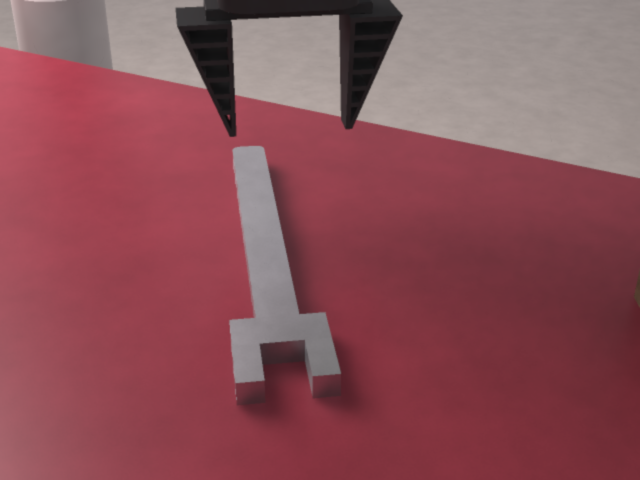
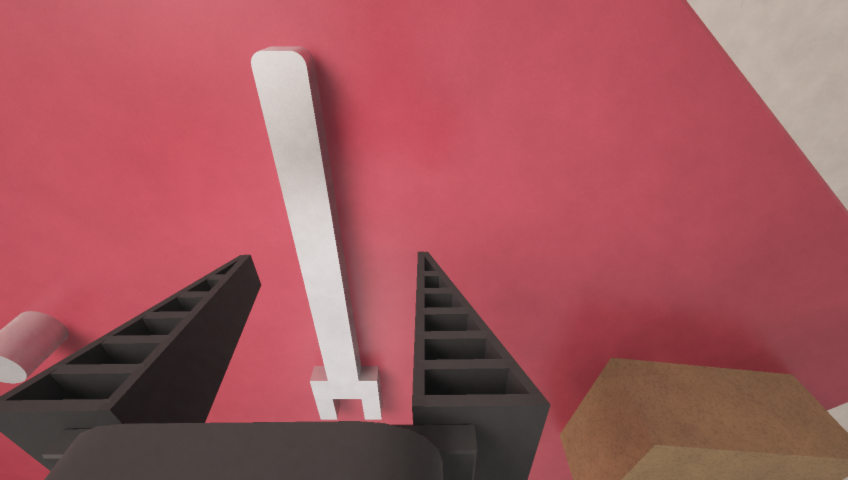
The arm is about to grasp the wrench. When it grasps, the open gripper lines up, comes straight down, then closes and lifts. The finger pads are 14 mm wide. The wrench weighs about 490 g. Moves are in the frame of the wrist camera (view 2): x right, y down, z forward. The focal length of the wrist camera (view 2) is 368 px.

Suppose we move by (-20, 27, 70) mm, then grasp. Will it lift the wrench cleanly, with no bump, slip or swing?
Yes.
